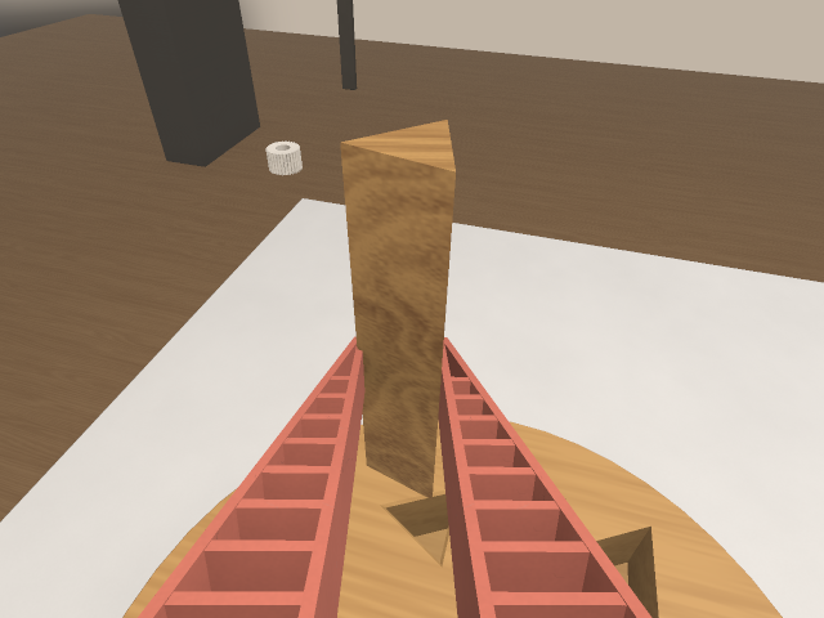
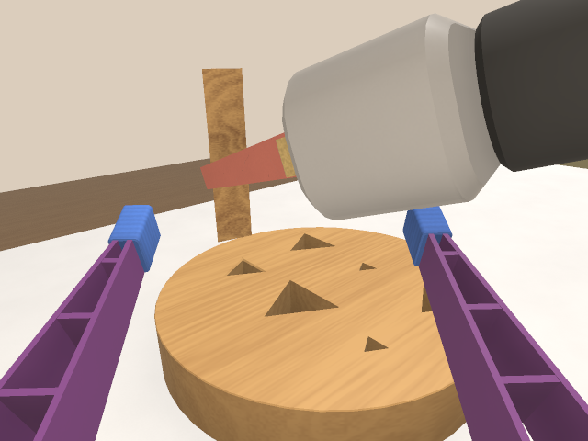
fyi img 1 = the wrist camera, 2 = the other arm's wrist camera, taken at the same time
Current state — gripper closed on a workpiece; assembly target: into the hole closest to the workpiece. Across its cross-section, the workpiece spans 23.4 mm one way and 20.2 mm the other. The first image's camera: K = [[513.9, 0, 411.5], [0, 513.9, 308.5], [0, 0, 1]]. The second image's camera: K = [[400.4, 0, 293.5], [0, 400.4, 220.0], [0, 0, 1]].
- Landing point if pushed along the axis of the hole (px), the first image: (408, 509)
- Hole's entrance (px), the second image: (244, 268)
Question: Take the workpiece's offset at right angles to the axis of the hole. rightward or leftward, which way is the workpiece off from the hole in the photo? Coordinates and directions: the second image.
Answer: leftward
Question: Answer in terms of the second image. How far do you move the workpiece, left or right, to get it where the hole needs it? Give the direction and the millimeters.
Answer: 6.7 mm right
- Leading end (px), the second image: (231, 235)
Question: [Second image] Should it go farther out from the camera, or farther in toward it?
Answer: Farther out from the camera, 2.8 mm.
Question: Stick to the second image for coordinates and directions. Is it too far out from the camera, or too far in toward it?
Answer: Too far in toward the camera, 2.8 mm.
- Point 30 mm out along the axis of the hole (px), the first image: (431, 468)
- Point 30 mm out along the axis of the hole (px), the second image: (241, 228)
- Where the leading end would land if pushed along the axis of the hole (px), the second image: (234, 270)
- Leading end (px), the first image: (409, 465)
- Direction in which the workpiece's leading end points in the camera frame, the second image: [0.02, 0.93, 0.36]
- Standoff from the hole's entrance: 26.9 mm
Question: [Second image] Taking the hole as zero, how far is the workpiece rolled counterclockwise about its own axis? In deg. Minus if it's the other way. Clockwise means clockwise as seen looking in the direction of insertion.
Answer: 16
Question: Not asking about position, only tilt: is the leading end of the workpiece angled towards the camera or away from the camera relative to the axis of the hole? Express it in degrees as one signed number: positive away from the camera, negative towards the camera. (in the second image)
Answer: 1
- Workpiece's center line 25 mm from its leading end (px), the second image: (229, 199)
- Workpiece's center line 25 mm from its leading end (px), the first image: (410, 416)
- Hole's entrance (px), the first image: (427, 517)
